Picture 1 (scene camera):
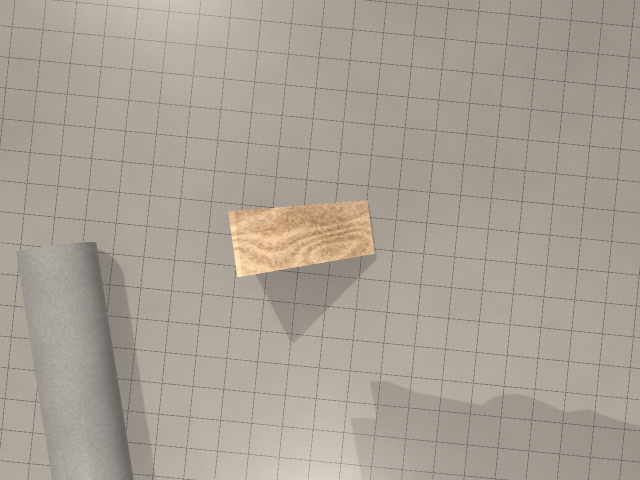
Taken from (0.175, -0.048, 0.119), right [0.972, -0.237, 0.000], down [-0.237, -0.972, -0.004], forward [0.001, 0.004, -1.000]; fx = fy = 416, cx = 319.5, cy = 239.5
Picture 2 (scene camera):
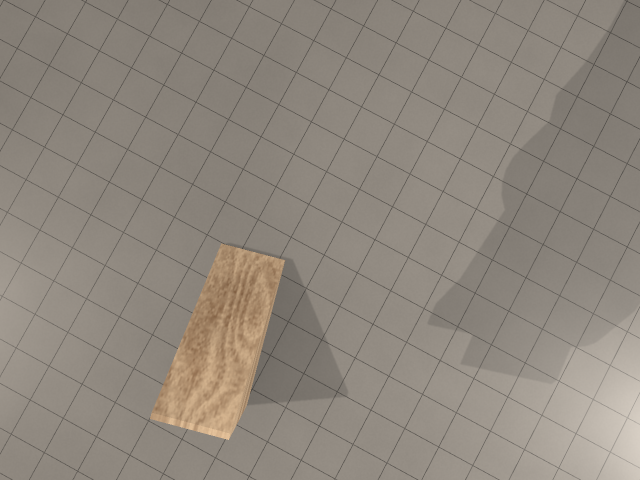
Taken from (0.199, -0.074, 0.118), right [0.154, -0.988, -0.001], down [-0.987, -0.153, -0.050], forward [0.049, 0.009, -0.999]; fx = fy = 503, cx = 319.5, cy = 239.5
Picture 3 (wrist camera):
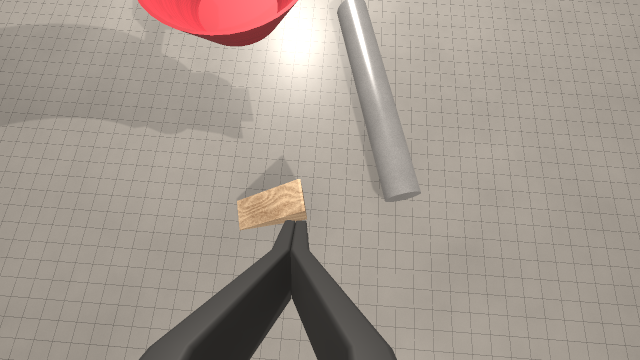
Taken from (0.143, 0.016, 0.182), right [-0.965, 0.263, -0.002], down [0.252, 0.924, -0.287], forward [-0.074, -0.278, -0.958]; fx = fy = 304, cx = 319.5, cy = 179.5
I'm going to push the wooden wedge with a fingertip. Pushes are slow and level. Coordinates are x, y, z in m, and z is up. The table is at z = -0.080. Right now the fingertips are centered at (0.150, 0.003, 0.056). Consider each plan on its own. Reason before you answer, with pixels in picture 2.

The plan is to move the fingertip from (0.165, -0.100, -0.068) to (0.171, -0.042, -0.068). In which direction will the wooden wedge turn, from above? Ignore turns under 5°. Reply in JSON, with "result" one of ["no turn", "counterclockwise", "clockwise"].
Center of mass: (222, 350)
Path: (376, 365) to (223, 325)
Looking along the push, its line passes 0.009 m right of the center of mass.
Pushing on the right turns it counterclockwise.
Answer: {"result": "counterclockwise"}

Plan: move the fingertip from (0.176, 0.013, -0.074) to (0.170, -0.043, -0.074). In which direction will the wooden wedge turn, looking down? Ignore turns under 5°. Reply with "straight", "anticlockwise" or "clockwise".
Center of mass: (222, 350)
Path: (84, 289) to (227, 327)
Looking along the push, its line passes 0.007 m left of the center of mass.
Pushing on the left turns it clockwise.
Answer: clockwise

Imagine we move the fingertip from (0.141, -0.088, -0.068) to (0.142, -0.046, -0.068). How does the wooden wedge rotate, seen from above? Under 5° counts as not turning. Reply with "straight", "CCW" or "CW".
Center of mass: (222, 350)
Path: (335, 428) to (221, 407)
Looking along the push, its line passes 0.020 m left of the center of mass.
Pushing on the left turns it clockwise.
Answer: CW

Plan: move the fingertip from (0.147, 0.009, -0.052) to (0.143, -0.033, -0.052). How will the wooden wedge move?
Center of mass: (222, 350)
Path: (53, 379) to (172, 410)
Looking along the push, its line passes 0.020 m right of the center of mass.
Pushing on the right turns it counterclockwise.
Answer: It slides, and turns counterclockwise by about 20° (seen from above).

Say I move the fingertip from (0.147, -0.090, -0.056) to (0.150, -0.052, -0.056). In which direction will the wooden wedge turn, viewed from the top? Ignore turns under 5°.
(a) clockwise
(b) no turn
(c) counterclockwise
Center of mass: (222, 350)
Path: (343, 422) to (235, 395)
Looking along the push, its line passes 0.011 m left of the center of mass.
Pushing on the left turns it clockwise.
Answer: a
